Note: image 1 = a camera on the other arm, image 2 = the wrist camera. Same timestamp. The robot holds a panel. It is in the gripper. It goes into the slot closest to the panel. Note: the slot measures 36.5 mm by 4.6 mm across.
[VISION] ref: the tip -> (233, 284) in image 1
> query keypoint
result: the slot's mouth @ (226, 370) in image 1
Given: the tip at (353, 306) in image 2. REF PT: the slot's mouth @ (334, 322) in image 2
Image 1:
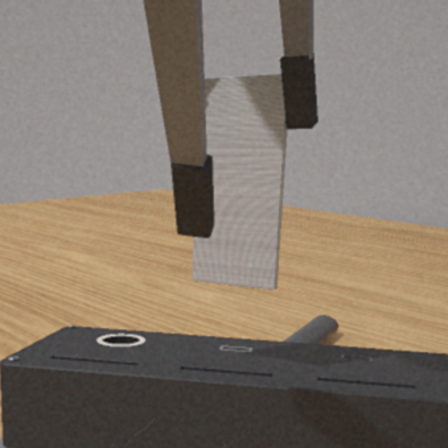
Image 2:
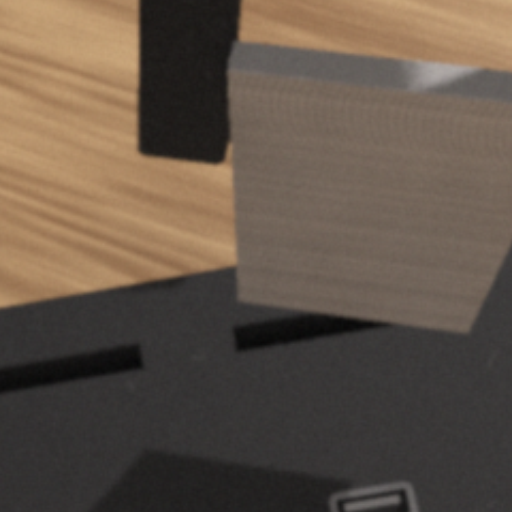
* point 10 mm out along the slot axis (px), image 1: (227, 346)
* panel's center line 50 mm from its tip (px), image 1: (239, 154)
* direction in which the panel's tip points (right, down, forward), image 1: [-0.04, 0.98, 0.20]
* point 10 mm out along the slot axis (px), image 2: (337, 304)
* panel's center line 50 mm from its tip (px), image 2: (379, 179)
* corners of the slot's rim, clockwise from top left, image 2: (232, 327), (432, 292), (437, 316), (236, 351)
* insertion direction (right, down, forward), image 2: [0.11, 0.29, 0.95]
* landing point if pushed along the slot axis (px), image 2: (341, 364)
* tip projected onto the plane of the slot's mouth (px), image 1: (229, 365)

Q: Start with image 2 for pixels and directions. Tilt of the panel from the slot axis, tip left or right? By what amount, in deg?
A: 0.0°

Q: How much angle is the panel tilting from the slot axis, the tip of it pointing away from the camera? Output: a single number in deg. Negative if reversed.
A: 0.1

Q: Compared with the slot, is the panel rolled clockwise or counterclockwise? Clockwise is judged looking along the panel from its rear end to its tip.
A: clockwise

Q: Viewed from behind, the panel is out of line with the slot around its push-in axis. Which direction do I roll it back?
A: Counterclockwise

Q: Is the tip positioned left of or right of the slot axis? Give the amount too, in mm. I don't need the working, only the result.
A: right, 3 mm

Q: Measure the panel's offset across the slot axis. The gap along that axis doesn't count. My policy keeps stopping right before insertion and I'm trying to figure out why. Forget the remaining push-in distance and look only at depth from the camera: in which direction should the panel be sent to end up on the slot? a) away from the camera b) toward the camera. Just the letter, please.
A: a

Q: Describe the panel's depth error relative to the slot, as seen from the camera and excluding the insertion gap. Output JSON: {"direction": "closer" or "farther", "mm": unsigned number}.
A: {"direction": "closer", "mm": 8}
